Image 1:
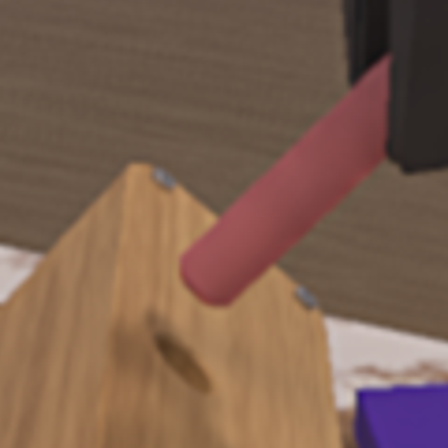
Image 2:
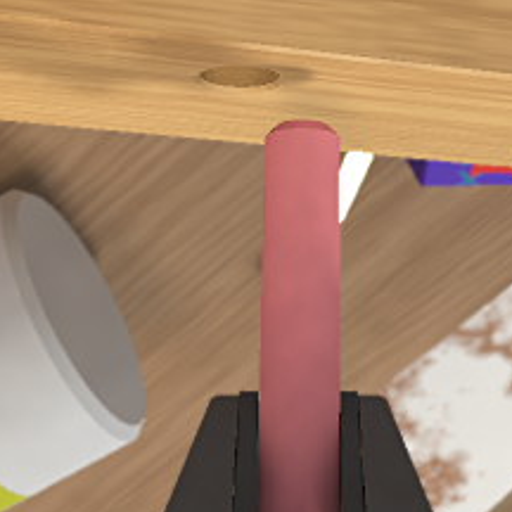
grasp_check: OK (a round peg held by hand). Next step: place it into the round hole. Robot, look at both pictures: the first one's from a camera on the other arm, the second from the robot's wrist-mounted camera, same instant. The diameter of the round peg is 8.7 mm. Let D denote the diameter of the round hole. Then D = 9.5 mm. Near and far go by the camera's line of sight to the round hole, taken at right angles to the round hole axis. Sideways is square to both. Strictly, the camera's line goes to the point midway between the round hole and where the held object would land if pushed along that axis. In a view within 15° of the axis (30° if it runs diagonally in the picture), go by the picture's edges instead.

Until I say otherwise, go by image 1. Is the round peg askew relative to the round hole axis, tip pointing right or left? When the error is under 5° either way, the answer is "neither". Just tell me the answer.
neither

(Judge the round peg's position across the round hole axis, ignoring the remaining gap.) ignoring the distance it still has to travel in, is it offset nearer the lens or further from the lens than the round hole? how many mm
further from the lens, 5 mm

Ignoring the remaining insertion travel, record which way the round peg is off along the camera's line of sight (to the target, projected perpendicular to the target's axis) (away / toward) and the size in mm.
Away, 5 mm
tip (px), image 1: (196, 288)
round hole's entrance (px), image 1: (186, 363)
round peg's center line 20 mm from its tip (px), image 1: (310, 179)
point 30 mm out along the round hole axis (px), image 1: (356, 192)
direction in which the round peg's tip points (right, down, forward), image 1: [-0.67, 0.63, 0.38]
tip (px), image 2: (302, 126)
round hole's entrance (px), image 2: (239, 80)
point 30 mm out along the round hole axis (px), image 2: (235, 340)
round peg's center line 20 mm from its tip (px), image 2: (300, 302)
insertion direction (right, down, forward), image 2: [0.00, -0.93, 0.37]
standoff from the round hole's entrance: 6 mm
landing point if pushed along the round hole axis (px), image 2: (302, 76)
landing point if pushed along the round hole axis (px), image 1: (164, 321)
